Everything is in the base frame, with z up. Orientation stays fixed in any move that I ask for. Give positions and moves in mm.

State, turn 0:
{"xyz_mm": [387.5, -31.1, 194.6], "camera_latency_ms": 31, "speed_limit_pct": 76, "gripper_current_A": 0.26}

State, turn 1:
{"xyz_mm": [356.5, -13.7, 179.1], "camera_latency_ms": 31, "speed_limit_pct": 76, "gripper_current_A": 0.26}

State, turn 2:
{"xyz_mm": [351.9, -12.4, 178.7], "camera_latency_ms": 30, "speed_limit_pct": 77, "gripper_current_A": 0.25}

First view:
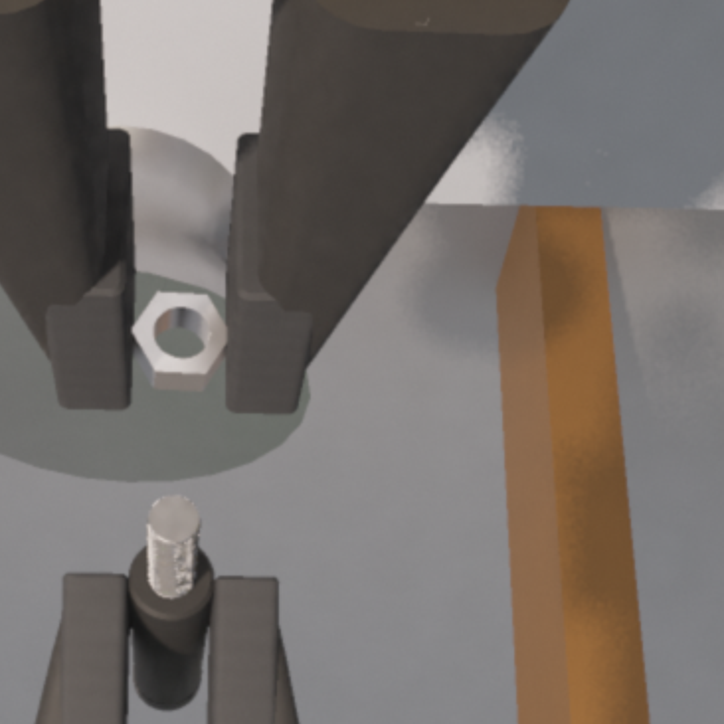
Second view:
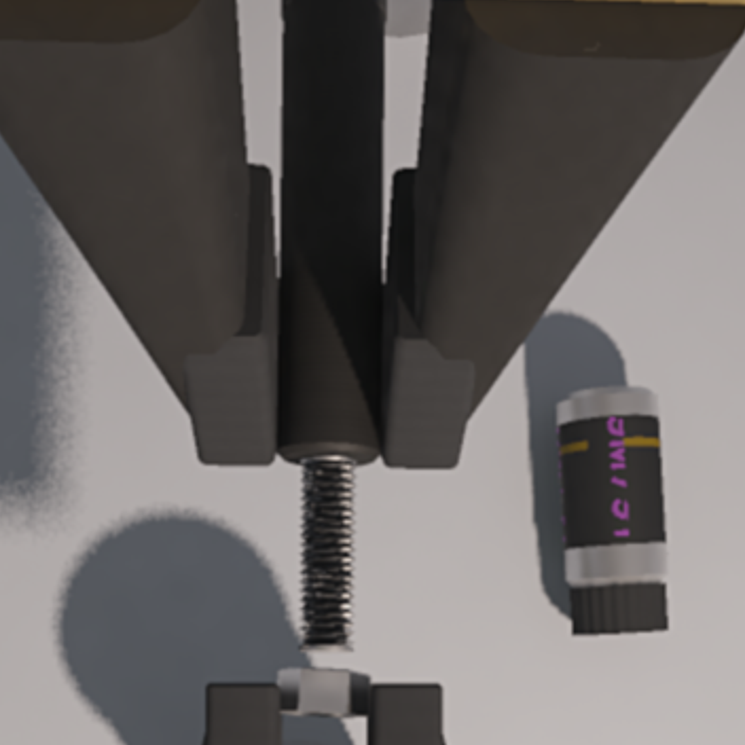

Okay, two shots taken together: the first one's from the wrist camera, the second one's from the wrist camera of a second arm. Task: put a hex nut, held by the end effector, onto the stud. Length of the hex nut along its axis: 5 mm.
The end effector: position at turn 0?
[387.5, -31.1, 194.6]
